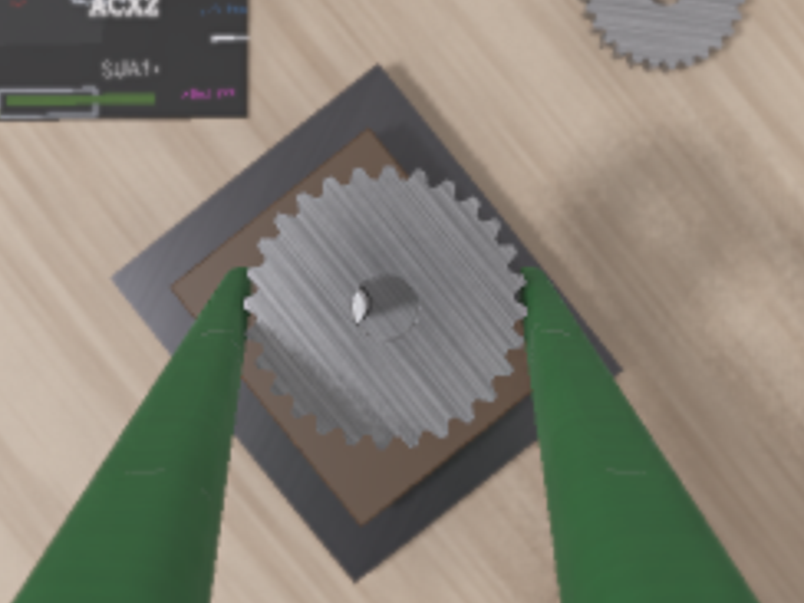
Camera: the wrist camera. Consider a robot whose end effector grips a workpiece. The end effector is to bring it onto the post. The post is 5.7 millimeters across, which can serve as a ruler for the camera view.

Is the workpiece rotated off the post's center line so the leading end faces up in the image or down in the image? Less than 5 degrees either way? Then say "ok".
ok
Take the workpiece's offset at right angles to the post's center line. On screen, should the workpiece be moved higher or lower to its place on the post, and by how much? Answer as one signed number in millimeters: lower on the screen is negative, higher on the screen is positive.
-1.0 mm
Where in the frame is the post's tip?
(342, 308)
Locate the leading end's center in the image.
(385, 306)
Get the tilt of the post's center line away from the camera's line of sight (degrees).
2 degrees
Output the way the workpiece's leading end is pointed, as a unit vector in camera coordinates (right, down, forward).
[0.00, 0.02, 1.00]
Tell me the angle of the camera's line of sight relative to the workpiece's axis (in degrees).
1 degree
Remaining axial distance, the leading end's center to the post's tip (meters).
Hard to tell when looking along the axis: probably 0.0360 to 0.0580 m. A look from the side would help.
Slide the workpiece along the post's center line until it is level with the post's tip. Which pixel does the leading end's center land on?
(385, 300)
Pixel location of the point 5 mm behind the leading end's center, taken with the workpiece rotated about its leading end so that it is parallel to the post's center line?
(385, 307)
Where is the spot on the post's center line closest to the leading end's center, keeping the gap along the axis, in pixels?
(332, 316)
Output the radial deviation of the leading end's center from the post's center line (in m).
0.0057 m
